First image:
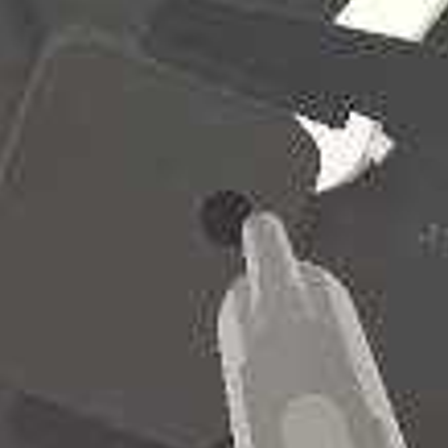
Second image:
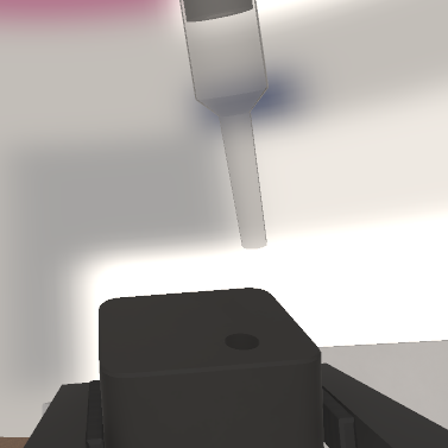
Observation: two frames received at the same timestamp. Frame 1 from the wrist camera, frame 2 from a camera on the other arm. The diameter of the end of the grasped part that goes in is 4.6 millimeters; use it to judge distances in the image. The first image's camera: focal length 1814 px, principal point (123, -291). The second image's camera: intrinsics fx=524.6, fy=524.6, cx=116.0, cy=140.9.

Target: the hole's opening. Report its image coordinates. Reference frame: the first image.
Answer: (227, 219)
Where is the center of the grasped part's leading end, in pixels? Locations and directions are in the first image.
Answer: (262, 232)
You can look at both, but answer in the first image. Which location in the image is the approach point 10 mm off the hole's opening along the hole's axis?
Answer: (237, 240)
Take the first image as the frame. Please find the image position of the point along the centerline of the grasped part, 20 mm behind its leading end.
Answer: (284, 314)
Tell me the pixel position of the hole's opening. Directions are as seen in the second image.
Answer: (241, 341)
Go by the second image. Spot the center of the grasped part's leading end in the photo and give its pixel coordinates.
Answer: (254, 244)
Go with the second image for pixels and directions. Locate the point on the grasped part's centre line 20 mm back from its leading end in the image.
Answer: (234, 113)
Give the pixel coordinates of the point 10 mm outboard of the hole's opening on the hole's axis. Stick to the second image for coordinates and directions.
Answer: (239, 278)
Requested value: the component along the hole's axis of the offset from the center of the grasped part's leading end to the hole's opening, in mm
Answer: 15
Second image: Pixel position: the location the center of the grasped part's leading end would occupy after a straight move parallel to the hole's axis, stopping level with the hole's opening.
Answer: (258, 343)
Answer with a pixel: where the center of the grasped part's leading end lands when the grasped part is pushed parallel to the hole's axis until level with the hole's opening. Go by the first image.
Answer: (246, 200)
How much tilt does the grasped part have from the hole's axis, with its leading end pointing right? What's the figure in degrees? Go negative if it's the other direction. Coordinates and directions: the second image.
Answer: 6
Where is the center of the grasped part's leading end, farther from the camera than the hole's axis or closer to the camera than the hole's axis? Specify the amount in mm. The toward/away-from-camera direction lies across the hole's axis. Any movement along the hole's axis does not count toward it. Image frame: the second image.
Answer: 0 mm
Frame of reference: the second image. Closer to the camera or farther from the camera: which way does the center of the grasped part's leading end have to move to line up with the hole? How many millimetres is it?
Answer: 0 mm
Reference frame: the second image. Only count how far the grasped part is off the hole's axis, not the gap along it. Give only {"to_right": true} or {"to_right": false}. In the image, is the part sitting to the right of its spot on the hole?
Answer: {"to_right": true}
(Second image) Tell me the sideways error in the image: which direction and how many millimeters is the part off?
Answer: Right, 2 mm
